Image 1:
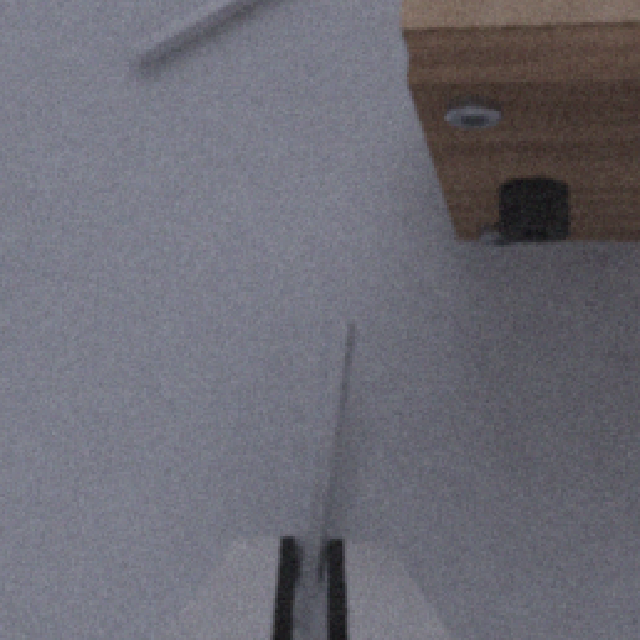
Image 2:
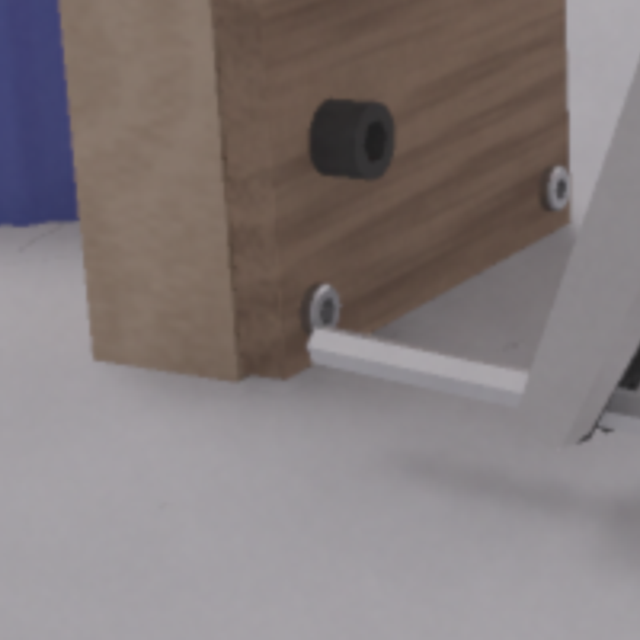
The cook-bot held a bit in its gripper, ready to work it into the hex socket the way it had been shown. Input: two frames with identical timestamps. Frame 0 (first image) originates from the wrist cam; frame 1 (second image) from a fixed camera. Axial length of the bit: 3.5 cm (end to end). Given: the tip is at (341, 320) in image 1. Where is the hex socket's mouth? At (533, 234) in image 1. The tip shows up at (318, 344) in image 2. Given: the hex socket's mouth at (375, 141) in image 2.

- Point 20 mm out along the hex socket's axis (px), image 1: (533, 422)
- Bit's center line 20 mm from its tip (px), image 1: (319, 494)
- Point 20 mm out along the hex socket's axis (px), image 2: (565, 157)
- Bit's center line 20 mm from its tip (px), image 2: (510, 385)
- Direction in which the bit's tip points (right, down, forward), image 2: [-0.79, -0.17, 0.58]
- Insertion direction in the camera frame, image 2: [-0.84, -0.12, 0.53]
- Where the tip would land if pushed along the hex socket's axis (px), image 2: (252, 334)
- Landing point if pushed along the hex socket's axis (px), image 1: (344, 263)
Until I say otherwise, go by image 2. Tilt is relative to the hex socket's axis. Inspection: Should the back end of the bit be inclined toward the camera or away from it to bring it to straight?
The back end should be inclined 4° away from the camera.
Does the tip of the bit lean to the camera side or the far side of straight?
It leans to the far side, by 4°.
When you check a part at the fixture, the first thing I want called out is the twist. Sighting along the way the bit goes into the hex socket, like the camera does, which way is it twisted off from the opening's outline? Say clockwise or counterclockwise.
clockwise
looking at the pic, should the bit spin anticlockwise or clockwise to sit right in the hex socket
anticlockwise
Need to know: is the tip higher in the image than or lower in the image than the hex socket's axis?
Lower
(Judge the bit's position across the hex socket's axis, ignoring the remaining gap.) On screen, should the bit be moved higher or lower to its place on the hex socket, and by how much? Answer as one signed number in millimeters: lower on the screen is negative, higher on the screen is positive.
+18.9 mm
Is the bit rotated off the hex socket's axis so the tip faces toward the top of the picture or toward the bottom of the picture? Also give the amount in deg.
3 deg up
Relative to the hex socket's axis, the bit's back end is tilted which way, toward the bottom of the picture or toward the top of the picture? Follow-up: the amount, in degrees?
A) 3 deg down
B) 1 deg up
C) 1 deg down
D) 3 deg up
A
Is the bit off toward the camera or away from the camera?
toward the camera
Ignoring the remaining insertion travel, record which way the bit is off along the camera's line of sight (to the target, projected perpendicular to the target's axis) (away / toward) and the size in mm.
Toward, 17.3 mm
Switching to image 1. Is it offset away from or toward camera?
Away
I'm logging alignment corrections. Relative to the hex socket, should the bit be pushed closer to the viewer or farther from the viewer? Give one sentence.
It should be pushed closer to the viewer.
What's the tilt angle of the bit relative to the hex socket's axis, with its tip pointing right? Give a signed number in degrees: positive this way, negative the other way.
+5
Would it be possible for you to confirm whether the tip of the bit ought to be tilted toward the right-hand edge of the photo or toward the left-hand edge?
It ought to be tilted toward the left-hand edge.
